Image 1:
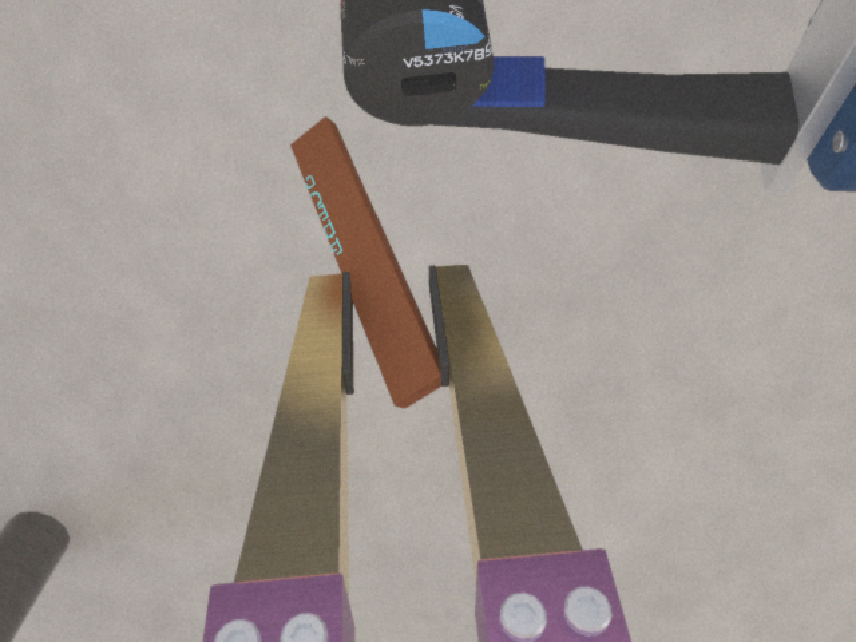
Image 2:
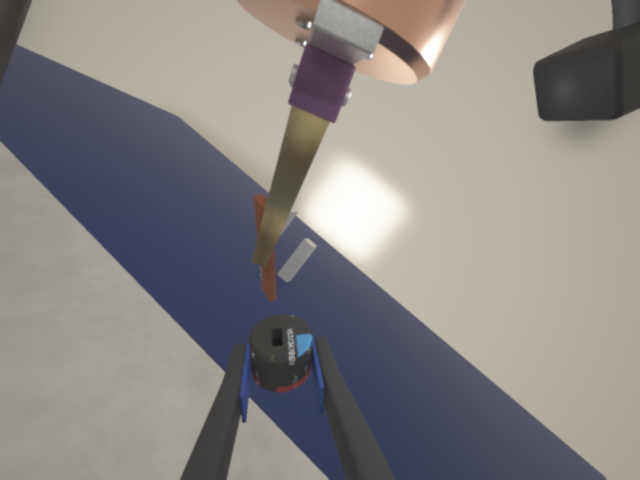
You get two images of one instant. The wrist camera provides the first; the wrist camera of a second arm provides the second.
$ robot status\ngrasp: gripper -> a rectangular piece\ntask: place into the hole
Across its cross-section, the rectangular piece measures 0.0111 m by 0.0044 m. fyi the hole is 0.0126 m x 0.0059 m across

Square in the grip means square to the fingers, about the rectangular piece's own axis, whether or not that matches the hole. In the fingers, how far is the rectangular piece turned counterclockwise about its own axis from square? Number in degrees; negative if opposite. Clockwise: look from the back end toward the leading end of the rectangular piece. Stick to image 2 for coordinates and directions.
31
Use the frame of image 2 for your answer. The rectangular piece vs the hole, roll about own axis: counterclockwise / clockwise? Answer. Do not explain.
Counterclockwise
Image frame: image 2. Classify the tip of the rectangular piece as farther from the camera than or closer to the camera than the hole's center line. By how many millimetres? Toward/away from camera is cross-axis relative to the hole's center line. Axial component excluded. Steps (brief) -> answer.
Image 2: leading end at (269, 293), hole at (276, 336)
Image 1: leading end at (313, 135), hole at (429, 84)
Let g be the gap along the axis, d the offset away from image 2's camera, and s the offset to the right in image 2
s ≈ -3.2 mm
In image 2 it looks 24.9 mm out along the axis: 0.7 g + 0.72 d + 0.01 s = 24.9
In image 1 it looks -27.6 mm across the axis (right is positive): -1.0 d - 0.01 s = -27.6
Solving: g = 7.2 mm, d = 27.6 mm
Final answer: Farther, 27.6 mm
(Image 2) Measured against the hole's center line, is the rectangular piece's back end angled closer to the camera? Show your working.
If it were straight, the rectangular piece would be seen about 52° from end-on
It's seen about 36° from end-on
Its back end leans 52 - 36 = 16° closer to the camera, so its leading end points farther from the camera
Final answer: Yes
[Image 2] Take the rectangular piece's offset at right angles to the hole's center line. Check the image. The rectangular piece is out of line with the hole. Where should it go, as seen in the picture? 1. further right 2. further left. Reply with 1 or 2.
1
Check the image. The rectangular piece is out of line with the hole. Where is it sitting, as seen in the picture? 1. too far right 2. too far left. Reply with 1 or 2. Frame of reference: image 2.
2
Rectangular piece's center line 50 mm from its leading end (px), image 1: (388, 313)
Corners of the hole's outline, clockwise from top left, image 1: (400, 78), (456, 71), (456, 90), (402, 97)
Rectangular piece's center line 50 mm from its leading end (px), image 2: (265, 232)
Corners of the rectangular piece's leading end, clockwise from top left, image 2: (261, 288), (268, 285), (276, 298), (270, 302)
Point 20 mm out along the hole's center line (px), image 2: (275, 307)
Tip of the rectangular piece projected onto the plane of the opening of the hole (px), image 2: (269, 303)
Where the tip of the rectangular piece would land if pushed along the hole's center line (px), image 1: (312, 111)
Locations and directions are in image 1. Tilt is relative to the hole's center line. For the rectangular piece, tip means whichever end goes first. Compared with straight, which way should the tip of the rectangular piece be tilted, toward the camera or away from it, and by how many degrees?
Toward the camera, 2°
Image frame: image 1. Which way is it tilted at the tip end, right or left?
left
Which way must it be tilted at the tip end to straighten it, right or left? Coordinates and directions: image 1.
right
